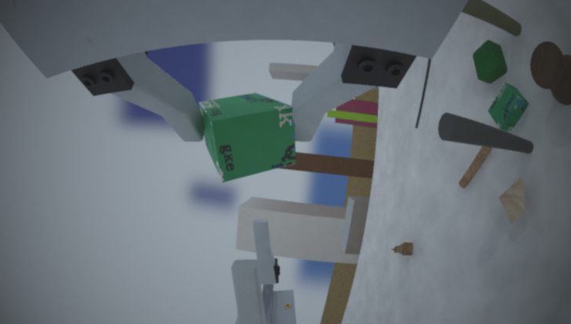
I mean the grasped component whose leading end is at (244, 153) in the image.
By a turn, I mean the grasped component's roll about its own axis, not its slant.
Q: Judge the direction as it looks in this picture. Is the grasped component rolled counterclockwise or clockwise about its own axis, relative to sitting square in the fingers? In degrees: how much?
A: Counterclockwise, 24°

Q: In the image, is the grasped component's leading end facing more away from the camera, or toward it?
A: Away
